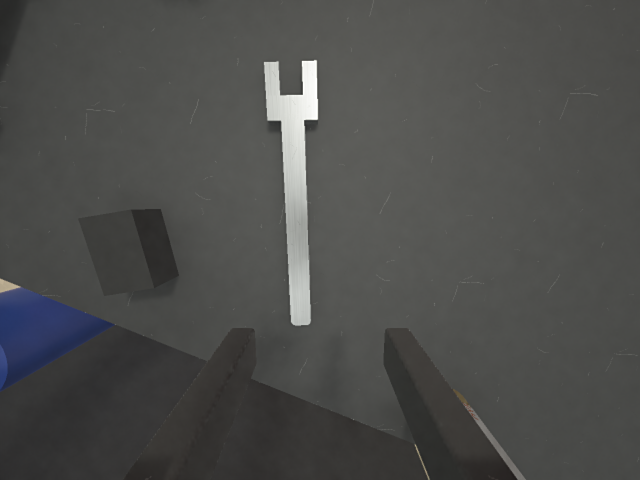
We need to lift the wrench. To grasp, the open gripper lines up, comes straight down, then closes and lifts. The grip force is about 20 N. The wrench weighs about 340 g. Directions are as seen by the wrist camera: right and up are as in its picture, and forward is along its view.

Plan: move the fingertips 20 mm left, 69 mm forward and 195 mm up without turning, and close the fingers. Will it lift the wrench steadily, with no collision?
No.

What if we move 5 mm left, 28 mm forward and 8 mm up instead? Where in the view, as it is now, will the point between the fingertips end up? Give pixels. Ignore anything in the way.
[311, 309]

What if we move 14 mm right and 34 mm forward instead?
[342, 318]
